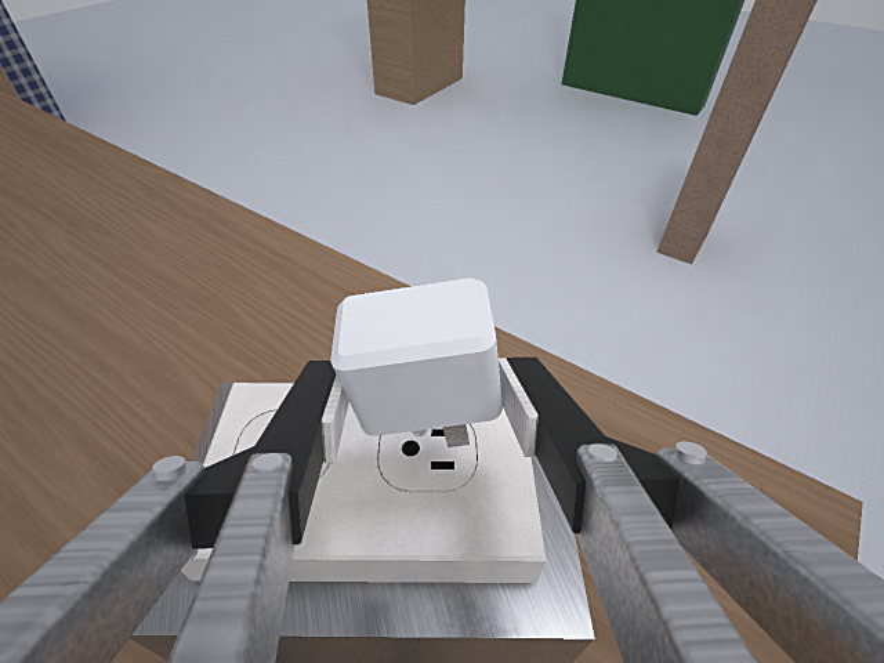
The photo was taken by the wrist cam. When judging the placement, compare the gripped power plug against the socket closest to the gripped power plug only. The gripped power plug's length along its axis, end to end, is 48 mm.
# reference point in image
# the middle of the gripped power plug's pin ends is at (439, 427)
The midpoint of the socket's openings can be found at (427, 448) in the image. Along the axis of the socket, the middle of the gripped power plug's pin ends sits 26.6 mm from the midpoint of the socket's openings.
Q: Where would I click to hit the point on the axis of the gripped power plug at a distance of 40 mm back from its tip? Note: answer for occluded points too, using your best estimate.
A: (415, 337)

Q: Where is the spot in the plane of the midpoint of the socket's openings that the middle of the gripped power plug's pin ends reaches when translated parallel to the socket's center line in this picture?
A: (439, 471)

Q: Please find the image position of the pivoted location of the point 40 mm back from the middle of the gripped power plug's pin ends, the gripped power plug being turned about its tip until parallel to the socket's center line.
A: (440, 335)

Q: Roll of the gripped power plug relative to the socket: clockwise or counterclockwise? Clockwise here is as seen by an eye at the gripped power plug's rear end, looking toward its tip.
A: Counterclockwise

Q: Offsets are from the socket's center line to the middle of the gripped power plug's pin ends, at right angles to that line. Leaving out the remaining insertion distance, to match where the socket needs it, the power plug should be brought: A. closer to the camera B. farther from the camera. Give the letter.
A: B

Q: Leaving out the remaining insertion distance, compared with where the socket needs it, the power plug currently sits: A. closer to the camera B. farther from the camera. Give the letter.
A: A

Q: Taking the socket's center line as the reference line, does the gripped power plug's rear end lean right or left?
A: Left

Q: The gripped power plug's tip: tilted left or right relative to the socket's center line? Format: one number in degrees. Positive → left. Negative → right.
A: -9
